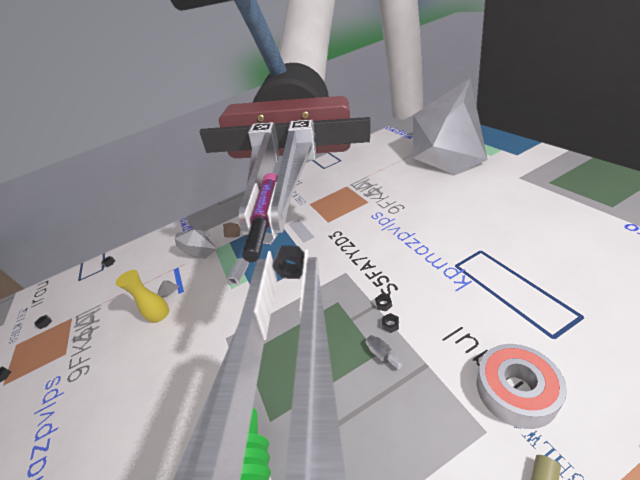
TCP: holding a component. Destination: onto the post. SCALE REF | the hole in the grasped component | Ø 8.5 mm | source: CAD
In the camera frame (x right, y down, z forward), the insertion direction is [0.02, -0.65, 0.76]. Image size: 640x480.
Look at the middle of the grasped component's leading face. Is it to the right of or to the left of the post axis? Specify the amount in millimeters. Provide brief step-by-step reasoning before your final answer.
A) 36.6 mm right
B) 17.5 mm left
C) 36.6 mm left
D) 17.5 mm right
Leading end at (292, 256), post at (250, 256)
Gap along the axis ≈ 6.6 mm
Pushed straight on, it lands at (293, 246)
Its miss has a component of 40.0 px right
Scale that way ≈ 2.28 px/mm
Offset = 40.0 / 2.28 = 17.5 mm
=> D

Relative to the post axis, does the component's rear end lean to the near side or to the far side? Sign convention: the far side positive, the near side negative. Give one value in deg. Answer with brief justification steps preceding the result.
Leading end at (292, 256)
10 mm back along its center line: (287, 273)
If it were straight, that would be at (289, 273)
The difference has a component of 0.8 px to the far side
At about 1.77 px/mm, that's 0.8 / 1.77 = 0.5 mm
Its rear end leans asin(0.5 / 10) = 3° that way, so its leading end points to the near side
=> 3

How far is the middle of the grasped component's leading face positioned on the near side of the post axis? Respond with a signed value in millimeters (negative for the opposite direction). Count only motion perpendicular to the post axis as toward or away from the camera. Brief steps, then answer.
Leading end at (292, 256), post at (250, 256)
Gap along the axis ≈ 6.6 mm
Pushed straight on, it lands at (293, 246)
Its miss has a component of 18.7 px to the near side
Scale that way ≈ 1.66 px/mm
Offset = 18.7 / 1.66 = 11.3 mm
=> 11.3

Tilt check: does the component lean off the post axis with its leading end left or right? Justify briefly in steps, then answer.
Leading end at (292, 256)
10 mm back along its center line: (287, 273)
If it were straight, that would be at (289, 273)
The difference has a component of 2.6 px left
At about 2.52 px/mm, that's 2.6 / 2.52 = 1.0 mm
Its rear end leans asin(1.0 / 10) = 6° that way, so its leading end points right
=> right
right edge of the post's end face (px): (258, 258)
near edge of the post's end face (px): (251, 250)
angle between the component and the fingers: 6°
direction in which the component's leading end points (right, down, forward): [0.13, -0.66, 0.74]
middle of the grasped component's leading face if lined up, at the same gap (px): (247, 266)
